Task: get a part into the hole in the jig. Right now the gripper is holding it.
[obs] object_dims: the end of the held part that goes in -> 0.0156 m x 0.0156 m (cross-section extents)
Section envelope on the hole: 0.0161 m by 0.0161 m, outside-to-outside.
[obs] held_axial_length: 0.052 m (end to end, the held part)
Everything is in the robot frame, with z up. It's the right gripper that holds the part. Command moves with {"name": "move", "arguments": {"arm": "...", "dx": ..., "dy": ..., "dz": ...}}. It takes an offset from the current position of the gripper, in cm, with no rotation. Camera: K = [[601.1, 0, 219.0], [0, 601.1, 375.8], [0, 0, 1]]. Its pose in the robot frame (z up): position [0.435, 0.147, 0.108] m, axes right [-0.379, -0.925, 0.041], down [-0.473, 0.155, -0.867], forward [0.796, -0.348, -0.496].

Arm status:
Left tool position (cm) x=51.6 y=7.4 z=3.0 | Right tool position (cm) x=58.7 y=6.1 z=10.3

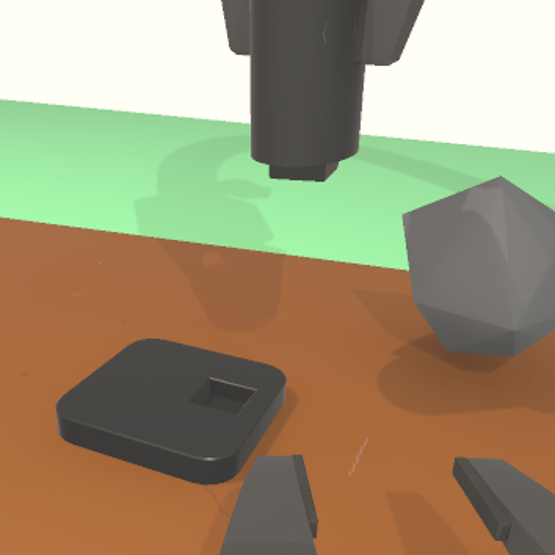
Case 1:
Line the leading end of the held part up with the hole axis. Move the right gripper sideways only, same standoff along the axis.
{"name": "move", "arguments": {"arm": "right", "dx": -0.4, "dy": 2.3, "dz": 0.0}}
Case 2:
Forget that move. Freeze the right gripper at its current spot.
{"name": "move", "arguments": {"arm": "right", "dx": 0.0, "dy": 0.0, "dz": 0.0}}
